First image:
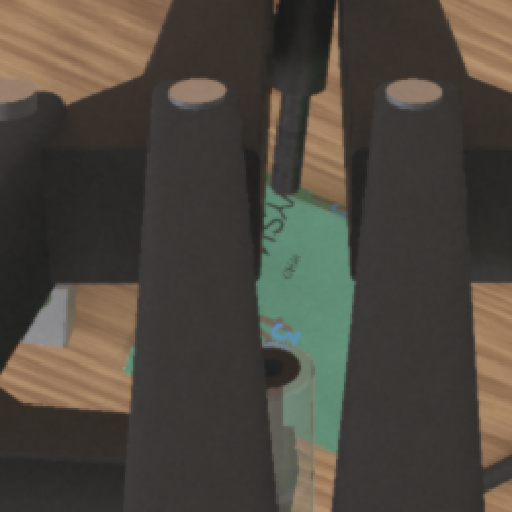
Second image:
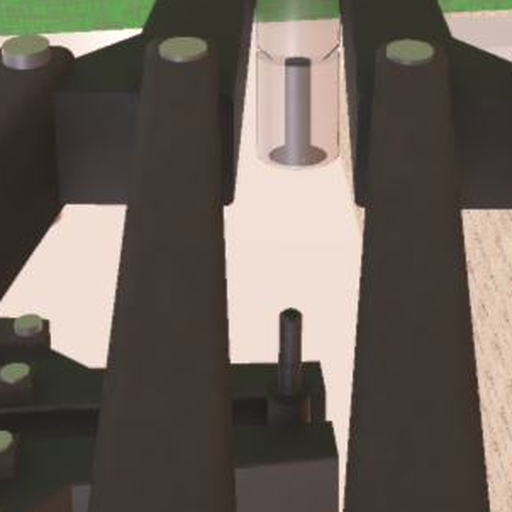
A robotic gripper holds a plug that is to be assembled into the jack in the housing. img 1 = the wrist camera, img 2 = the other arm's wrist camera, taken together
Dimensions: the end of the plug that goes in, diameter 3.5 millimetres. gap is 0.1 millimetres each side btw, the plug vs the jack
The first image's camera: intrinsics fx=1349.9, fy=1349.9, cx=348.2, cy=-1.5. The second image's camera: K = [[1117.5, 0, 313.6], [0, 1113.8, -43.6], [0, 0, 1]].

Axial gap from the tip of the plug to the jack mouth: 25.9 mm
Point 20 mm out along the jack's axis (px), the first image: (266, 229)
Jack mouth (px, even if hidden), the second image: (297, 154)
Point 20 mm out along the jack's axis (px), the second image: (297, 283)
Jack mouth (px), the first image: (267, 367)
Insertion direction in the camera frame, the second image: [0.00, -0.98, -0.21]
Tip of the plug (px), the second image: (290, 312)
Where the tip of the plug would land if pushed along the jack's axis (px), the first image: (285, 371)
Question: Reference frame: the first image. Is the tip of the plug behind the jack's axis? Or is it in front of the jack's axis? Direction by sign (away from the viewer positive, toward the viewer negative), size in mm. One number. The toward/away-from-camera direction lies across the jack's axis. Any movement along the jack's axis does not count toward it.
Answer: -0.9
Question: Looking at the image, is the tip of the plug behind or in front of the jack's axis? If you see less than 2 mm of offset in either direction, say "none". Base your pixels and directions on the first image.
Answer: none
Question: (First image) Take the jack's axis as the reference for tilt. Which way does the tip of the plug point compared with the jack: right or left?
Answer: Left
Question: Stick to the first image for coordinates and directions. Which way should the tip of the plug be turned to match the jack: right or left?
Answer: Right
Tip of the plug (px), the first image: (284, 190)
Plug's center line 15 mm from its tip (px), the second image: (289, 396)
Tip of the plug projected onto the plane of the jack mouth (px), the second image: (290, 149)
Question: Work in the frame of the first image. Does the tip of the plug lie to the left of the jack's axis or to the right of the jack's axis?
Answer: Right
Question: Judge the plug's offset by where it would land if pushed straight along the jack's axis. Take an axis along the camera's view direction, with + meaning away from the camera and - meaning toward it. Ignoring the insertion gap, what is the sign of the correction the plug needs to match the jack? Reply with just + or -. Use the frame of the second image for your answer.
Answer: -
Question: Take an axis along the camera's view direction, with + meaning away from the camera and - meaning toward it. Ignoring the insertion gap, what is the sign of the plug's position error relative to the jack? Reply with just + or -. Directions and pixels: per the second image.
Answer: +
